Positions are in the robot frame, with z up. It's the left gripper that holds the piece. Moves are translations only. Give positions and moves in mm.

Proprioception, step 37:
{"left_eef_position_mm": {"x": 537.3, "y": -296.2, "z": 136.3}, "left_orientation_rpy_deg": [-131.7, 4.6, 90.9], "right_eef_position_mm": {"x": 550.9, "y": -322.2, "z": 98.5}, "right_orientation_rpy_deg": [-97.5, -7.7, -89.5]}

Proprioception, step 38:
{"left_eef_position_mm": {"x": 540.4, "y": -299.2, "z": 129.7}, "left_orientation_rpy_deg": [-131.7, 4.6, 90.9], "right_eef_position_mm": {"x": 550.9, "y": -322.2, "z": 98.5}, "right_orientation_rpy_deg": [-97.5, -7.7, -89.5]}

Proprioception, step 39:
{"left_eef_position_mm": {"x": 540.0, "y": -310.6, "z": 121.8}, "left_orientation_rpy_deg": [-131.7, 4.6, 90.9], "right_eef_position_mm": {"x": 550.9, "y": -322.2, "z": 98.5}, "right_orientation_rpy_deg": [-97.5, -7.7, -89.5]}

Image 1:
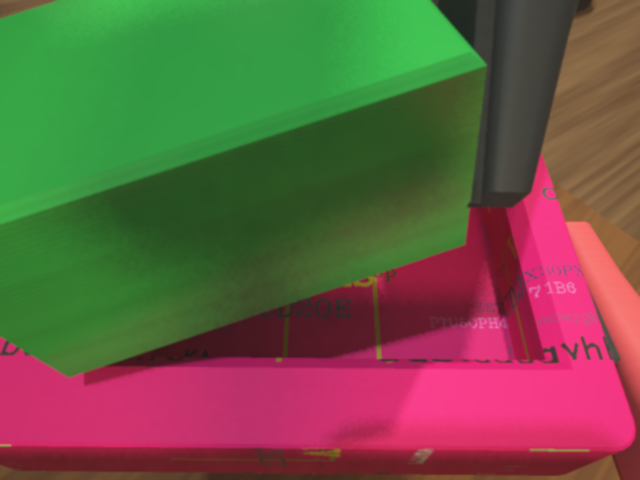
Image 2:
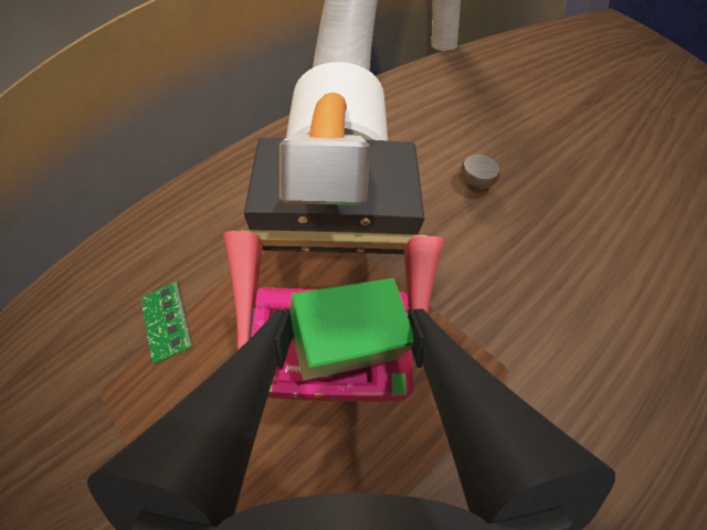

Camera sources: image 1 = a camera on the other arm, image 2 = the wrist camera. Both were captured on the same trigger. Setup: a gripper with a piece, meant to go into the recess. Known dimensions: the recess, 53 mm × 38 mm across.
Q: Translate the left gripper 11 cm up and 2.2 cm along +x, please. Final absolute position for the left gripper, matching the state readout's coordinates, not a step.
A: {"x": 562.0, "y": -310.6, "z": 231.8}

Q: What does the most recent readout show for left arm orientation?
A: [-131.7, 4.6, 90.9]
